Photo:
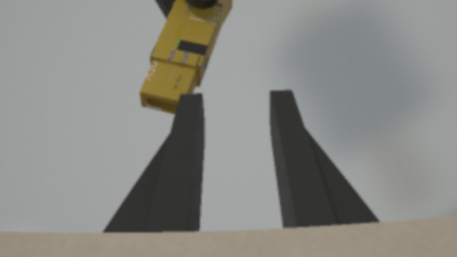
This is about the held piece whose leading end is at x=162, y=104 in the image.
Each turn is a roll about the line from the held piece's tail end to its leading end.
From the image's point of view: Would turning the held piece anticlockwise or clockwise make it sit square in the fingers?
Clockwise

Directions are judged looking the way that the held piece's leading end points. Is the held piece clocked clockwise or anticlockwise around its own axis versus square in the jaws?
Clockwise
